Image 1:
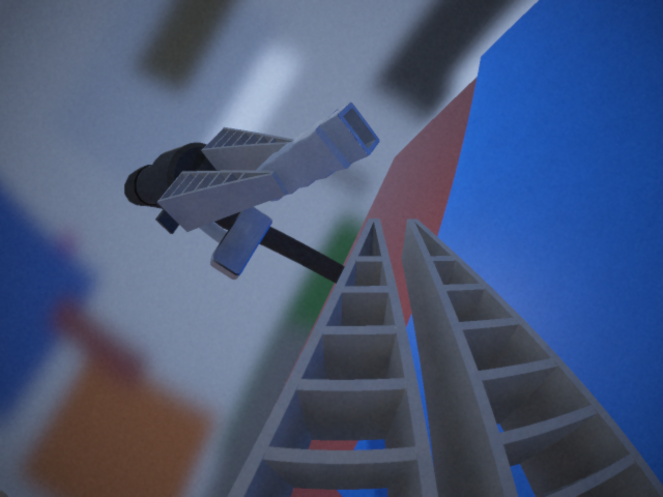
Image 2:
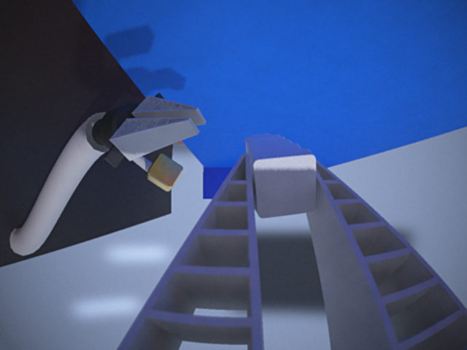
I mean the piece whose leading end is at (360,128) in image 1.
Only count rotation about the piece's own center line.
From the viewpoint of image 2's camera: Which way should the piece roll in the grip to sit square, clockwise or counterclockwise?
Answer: clockwise
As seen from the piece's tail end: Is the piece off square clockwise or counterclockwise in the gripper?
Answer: counterclockwise
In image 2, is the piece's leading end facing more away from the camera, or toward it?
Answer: away
